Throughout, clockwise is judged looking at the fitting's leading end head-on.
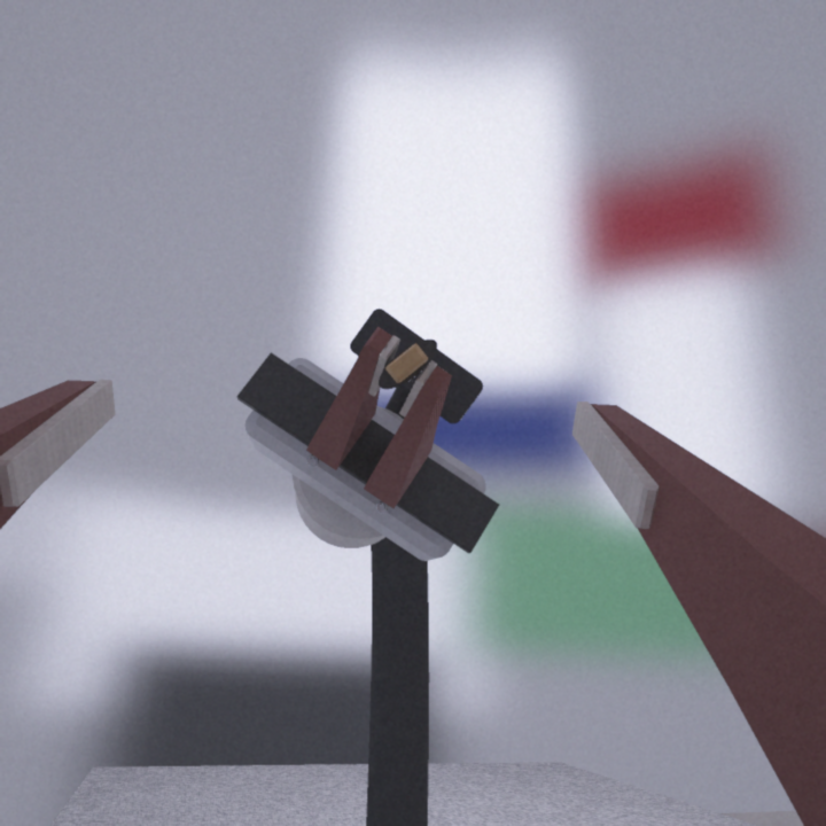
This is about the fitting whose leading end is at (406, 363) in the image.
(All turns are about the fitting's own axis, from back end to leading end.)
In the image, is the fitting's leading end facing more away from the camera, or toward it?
toward

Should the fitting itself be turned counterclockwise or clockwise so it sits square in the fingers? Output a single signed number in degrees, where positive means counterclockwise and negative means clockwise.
18

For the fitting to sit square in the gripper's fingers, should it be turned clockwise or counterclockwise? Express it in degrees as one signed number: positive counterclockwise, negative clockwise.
18
